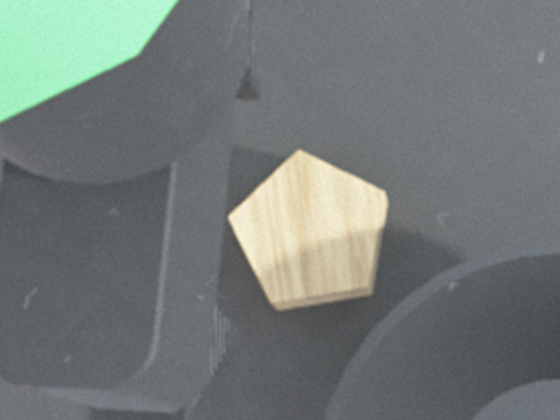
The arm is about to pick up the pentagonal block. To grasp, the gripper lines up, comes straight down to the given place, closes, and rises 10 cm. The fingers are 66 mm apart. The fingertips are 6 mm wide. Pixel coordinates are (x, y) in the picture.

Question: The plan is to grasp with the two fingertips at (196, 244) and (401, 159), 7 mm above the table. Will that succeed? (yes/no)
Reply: yes
